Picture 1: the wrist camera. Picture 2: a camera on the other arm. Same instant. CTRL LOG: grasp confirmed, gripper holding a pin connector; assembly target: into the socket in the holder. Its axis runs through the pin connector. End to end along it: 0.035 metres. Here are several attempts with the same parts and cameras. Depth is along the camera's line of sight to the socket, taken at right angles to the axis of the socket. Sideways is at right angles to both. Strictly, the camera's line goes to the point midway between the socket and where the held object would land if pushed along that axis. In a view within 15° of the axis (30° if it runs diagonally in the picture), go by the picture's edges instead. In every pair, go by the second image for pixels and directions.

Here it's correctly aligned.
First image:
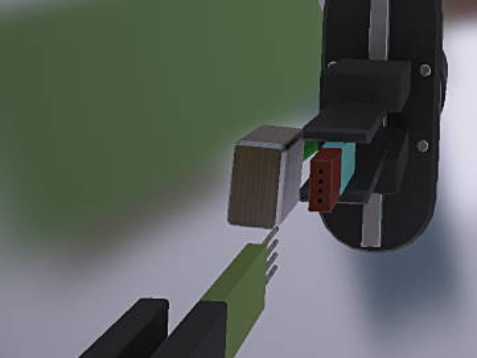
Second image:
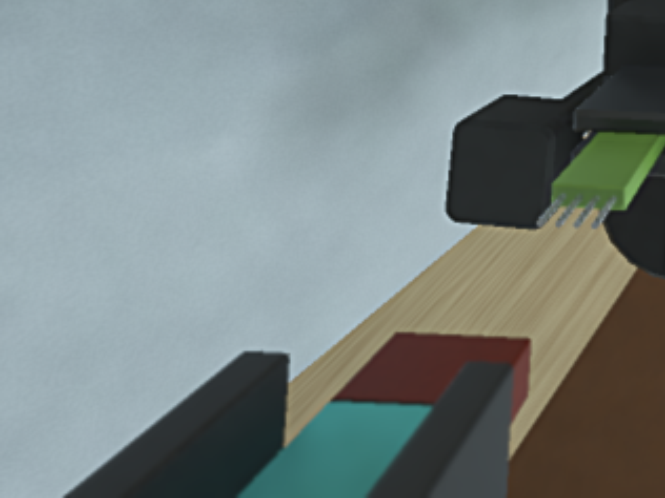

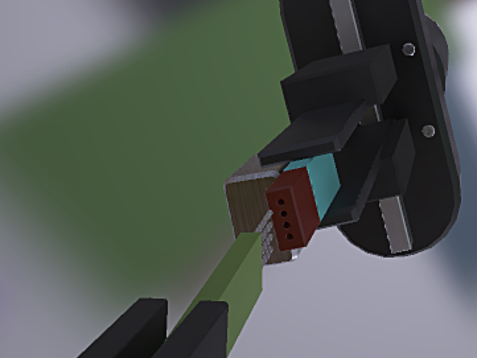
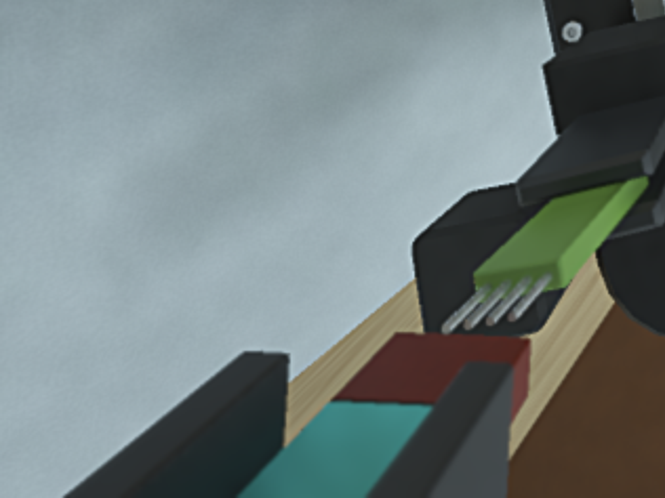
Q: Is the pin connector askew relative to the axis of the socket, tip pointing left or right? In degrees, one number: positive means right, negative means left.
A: -5
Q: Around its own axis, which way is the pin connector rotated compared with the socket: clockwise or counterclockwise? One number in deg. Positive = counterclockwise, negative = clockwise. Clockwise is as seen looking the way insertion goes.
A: -15
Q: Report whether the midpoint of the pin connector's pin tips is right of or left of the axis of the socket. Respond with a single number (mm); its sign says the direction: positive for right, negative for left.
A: -1.2
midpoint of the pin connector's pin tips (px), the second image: (478, 323)
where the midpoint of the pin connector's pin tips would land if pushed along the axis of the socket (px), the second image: (449, 360)

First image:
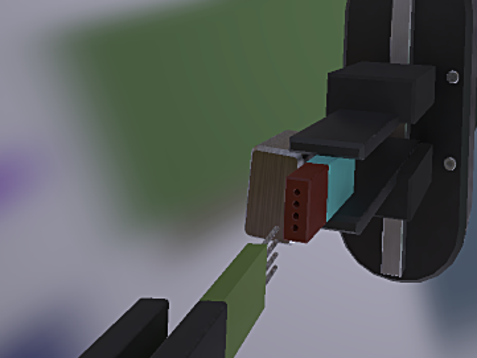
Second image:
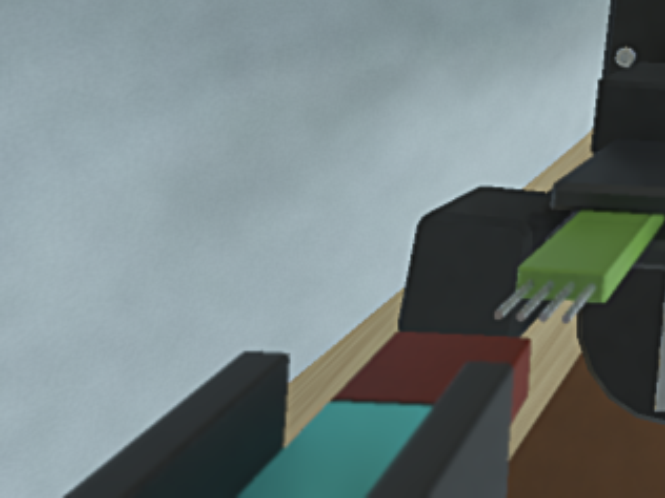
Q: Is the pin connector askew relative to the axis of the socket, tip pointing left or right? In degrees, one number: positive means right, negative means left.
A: -6
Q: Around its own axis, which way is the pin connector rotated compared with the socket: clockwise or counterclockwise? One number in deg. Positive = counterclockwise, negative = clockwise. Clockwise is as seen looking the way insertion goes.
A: 0
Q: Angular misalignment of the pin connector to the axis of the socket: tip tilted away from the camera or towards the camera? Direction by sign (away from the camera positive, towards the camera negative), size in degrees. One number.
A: -7
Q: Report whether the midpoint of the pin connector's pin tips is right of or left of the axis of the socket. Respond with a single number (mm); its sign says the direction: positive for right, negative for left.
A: 3.1
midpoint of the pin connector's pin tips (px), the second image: (532, 316)
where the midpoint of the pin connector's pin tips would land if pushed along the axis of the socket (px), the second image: (496, 370)
